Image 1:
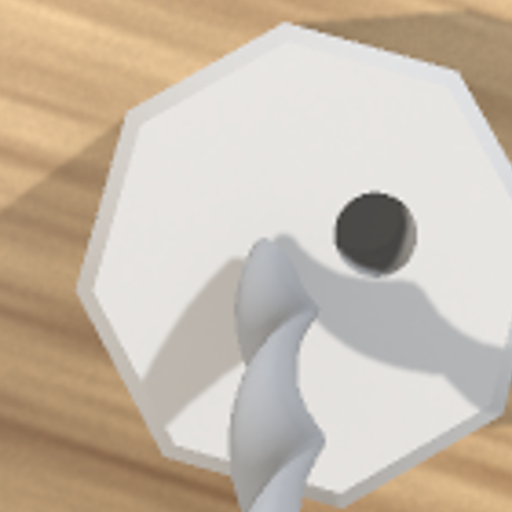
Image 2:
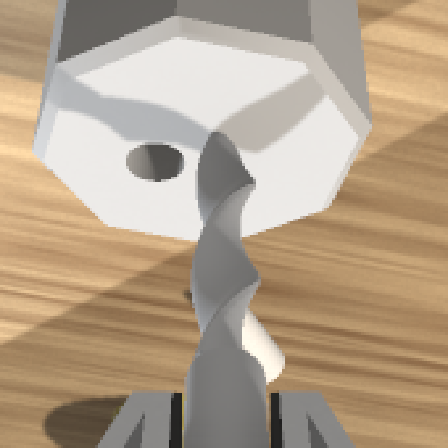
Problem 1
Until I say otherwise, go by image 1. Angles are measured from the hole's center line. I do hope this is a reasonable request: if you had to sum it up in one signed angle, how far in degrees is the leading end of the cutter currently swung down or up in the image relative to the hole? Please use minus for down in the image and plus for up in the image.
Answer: +21°
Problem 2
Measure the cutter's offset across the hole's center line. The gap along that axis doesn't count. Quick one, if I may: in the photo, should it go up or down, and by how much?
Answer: Up, 3.1 mm
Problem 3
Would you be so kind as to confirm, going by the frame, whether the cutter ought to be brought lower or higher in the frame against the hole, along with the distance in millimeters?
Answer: Higher, 3.1 mm
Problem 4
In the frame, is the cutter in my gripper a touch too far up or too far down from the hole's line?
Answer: down
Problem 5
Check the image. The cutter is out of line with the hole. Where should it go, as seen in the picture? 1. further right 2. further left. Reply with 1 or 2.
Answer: 1
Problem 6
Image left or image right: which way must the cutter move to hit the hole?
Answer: Image right
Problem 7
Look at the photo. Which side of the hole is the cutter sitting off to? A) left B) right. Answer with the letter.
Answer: A
